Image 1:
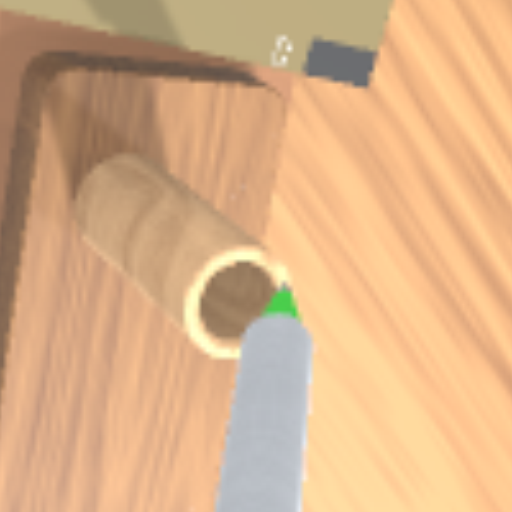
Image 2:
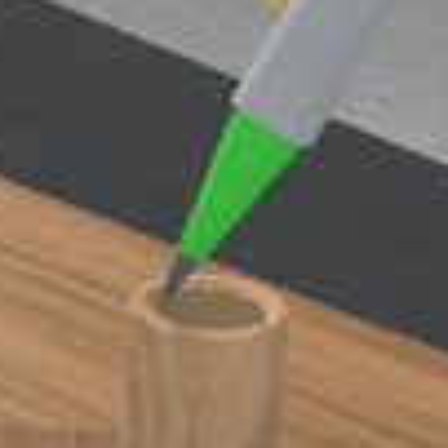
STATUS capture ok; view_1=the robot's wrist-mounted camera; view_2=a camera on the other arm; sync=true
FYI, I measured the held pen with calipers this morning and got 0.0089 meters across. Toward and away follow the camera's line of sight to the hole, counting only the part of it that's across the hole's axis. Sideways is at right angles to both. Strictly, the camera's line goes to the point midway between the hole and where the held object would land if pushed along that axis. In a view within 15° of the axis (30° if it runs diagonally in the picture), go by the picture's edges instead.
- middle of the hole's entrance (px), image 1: x=240, y=303
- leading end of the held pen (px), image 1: x=285, y=285
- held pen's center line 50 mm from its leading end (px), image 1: x=264, y=458
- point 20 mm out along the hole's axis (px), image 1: x=306, y=359
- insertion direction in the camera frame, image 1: [-0.47, -0.37, 0.80]
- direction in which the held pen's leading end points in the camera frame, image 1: [0.00, -0.41, 0.91]
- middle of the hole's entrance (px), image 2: x=210, y=303
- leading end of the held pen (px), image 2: x=163, y=296
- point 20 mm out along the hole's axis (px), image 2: x=225, y=113
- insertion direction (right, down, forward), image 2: [-0.06, 0.94, 0.35]
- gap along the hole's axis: 2.0 mm
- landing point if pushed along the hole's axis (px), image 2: x=162, y=315
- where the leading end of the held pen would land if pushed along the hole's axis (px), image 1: x=278, y=280
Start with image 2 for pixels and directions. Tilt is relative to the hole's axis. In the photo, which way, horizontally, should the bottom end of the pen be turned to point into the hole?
Right
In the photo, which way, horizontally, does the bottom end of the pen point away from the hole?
Left
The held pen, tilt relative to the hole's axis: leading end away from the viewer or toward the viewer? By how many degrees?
toward, 9°
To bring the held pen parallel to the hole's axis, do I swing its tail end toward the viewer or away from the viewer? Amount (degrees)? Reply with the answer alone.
toward, 9°
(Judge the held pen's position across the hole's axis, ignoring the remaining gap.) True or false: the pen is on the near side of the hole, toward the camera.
True
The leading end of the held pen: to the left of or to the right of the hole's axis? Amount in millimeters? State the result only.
left, 4.6 mm
